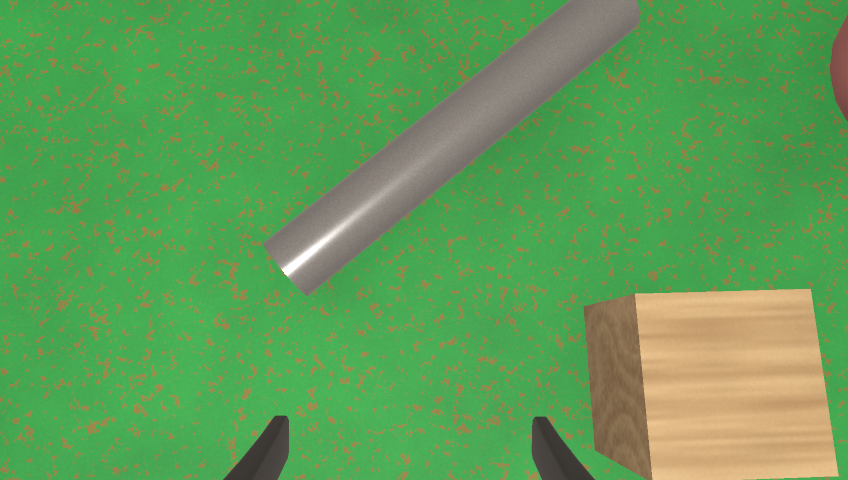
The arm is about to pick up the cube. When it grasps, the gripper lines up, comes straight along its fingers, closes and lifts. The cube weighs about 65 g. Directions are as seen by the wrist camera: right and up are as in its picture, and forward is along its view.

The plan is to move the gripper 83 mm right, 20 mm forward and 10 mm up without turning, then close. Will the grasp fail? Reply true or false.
false
